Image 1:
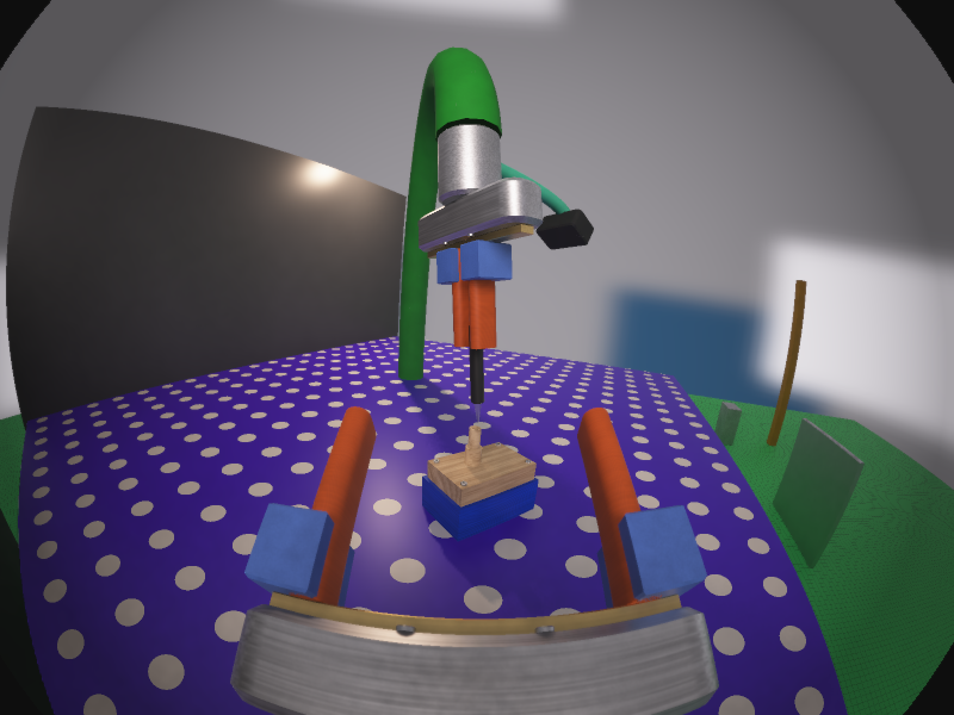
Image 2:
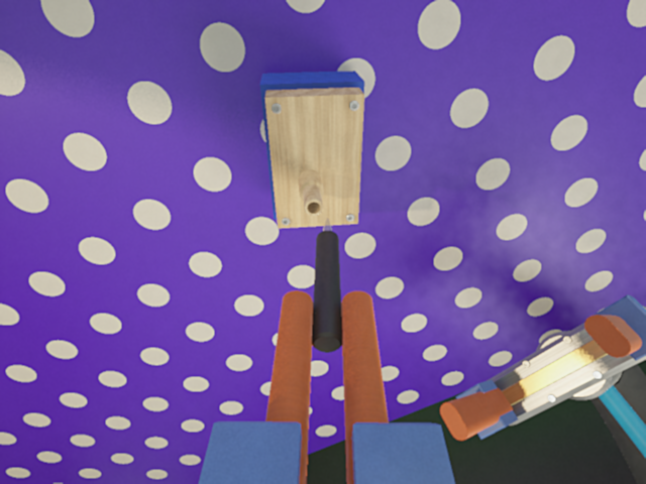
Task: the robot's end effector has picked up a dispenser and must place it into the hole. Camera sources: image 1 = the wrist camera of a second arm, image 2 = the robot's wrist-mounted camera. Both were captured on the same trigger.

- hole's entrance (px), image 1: (475, 427)
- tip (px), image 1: (478, 422)
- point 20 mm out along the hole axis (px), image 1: (477, 405)
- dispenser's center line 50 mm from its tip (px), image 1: (476, 361)
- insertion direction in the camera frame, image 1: [-0.07, 0.98, 0.21]
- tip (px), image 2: (327, 218)
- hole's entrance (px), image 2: (313, 207)
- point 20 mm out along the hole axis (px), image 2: (316, 228)
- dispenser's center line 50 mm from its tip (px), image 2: (327, 287)
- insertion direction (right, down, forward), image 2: [-0.09, -0.56, 0.82]
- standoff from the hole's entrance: 0.0076 m
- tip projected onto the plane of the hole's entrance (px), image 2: (326, 211)
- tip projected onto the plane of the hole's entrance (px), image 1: (477, 431)
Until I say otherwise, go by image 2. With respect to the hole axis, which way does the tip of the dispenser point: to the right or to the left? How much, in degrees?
right, 6 degrees
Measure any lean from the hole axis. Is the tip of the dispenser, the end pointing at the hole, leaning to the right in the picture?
Yes
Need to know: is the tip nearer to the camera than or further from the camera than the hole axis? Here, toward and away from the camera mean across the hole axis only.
further
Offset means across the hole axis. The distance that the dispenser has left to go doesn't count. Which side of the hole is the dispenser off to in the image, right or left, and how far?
Right, 6.0 mm
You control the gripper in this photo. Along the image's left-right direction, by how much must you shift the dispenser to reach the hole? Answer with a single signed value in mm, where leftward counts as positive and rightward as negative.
+6.0 mm
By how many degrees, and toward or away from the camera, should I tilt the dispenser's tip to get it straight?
2 degrees, away from the camera.
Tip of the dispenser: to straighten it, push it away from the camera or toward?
Away
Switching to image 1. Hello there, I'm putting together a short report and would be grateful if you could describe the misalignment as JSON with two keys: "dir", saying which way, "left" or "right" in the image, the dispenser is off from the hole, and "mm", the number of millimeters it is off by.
{"dir": "right", "mm": 2.0}
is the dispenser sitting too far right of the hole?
yes
